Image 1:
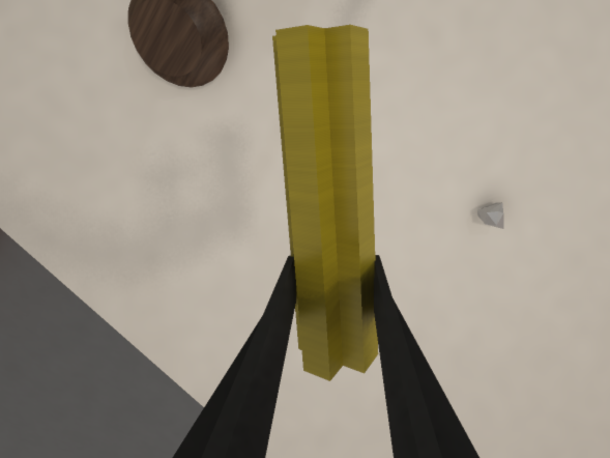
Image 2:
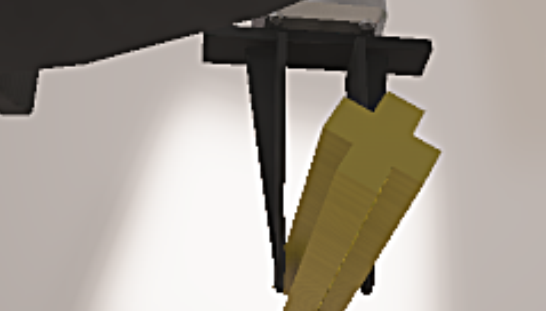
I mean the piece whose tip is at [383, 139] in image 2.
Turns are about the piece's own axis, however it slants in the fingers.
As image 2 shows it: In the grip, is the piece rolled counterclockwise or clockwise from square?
clockwise
